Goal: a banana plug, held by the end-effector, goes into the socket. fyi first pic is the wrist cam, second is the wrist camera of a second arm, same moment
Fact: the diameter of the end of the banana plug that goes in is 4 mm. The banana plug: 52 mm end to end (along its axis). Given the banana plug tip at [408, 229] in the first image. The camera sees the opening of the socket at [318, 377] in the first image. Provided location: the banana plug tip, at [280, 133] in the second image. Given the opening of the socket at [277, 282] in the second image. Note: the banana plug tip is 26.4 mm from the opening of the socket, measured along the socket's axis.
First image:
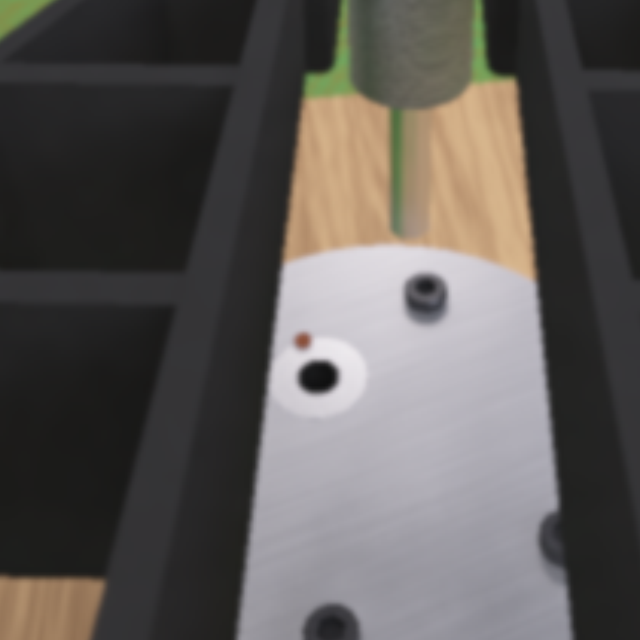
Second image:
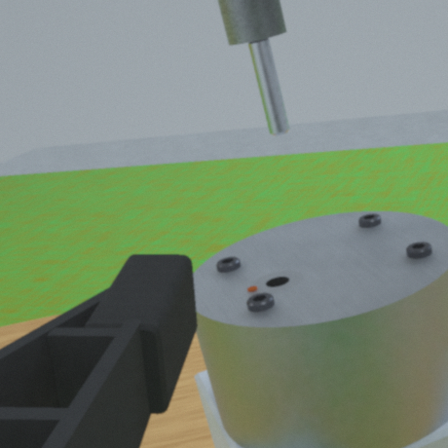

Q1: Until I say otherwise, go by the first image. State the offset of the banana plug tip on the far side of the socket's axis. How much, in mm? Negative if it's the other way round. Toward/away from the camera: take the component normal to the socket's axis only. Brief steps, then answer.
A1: The first image: tip at [408, 229], socket at [318, 377]
The second image: tip at [280, 133], socket at [277, 282]
Let g be the gap along the axis, d the offset away from the first image's camera, and s the offset to the right in the first image
s ≈ 9.7 mm
In the first image it looks 12.2 mm out along the axis: 0.65 g + 0.76 d - 0.04 s = 12.2
In the second image it looks 27.8 mm out along the axis: 0.92 g + 0.04 d + 0.38 s = 27.8
Solving: g = 26.5 mm, d = -6.1 mm
Answer: -6.1
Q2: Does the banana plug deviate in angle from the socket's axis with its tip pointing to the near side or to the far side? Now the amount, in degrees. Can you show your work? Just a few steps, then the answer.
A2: If it were straight, the banana plug would be seen about 46° from end-on
It's seen about 48° from end-on
Its rear end leans 48 - 46 = 2° to the far side, so its tip points to the near side
Answer: Near side, 2°
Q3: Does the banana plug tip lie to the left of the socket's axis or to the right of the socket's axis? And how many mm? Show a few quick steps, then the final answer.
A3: Tip at [408, 229], socket at [318, 377]
Gap along the axis ≈ 26.4 mm
Pushed straight in, it lands at [411, 418]
Its miss has a component of 91.3 px right
Scale that way ≈ 9.37 px/mm
Offset = 91.3 / 9.37 = 9.7 mm
Answer: Right, 9.7 mm
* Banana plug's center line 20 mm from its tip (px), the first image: [410, 53]
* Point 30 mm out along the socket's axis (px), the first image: [304, 163]
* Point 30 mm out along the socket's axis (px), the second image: [243, 131]
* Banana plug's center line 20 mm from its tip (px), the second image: [255, 26]
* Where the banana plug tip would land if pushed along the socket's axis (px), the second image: [306, 258]
